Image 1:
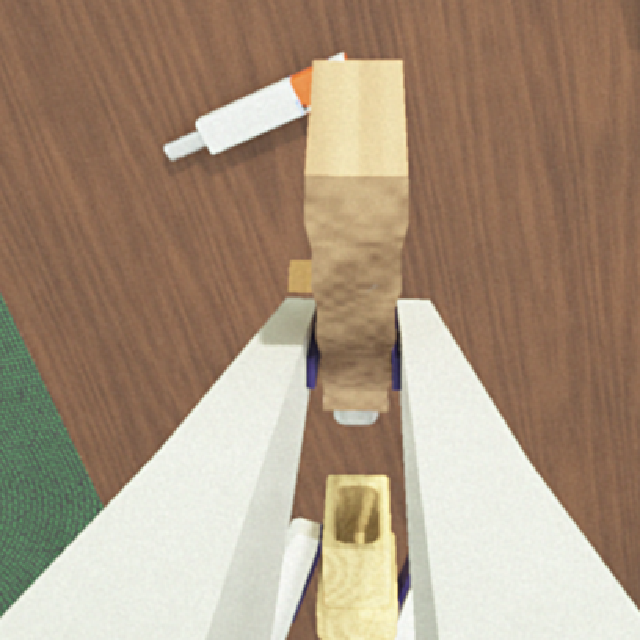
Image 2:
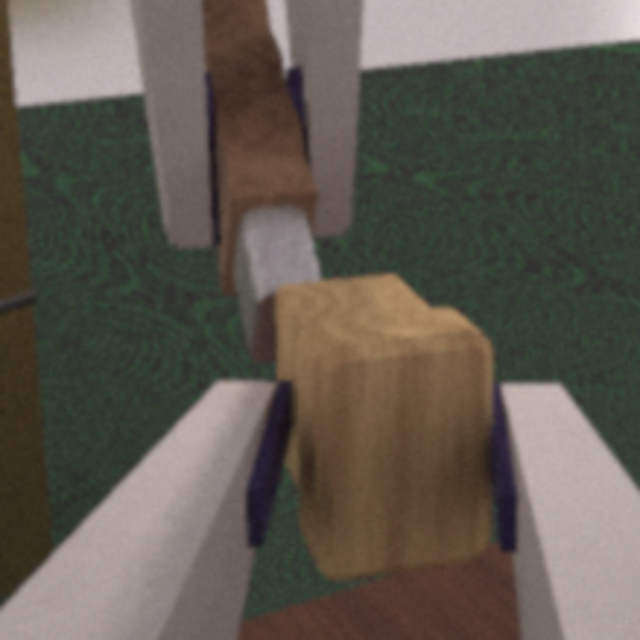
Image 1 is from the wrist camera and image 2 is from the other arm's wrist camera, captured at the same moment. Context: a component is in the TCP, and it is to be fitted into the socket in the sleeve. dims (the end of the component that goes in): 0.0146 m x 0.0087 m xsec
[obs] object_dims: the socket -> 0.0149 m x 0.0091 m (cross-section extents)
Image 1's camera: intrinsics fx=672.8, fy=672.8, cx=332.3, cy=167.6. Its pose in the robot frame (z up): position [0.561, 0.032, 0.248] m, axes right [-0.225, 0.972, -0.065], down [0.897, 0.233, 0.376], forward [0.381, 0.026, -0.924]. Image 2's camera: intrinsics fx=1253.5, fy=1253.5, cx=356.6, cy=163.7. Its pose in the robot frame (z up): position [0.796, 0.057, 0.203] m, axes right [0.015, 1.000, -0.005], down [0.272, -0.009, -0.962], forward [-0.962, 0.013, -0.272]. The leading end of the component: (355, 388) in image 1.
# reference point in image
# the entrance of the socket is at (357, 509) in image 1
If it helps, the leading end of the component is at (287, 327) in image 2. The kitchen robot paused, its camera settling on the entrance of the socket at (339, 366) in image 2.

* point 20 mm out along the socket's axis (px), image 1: (356, 428)
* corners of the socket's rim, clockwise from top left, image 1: (336, 482), (378, 483), (379, 540), (333, 539)
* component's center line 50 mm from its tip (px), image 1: (356, 253)
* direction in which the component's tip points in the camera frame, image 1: [0.02, 0.64, 0.77]
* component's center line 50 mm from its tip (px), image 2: (231, 73)
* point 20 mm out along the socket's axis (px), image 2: (297, 308)
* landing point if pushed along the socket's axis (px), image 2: (339, 406)
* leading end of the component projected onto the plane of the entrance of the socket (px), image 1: (356, 493)
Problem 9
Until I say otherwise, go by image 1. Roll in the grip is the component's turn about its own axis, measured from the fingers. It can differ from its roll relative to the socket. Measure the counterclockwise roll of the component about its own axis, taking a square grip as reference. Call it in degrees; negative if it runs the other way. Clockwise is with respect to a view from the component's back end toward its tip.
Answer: 0.6
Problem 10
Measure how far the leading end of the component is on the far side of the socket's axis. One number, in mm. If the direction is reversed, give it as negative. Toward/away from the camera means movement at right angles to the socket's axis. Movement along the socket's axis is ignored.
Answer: 4.4
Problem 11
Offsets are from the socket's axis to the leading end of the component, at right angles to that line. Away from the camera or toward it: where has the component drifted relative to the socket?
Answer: Away from it
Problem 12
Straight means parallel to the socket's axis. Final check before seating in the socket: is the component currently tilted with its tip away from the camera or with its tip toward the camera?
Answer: It is tilted with its tip 32.4° away from the camera.
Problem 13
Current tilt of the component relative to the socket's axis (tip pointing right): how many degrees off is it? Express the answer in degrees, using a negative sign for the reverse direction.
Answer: -0.4
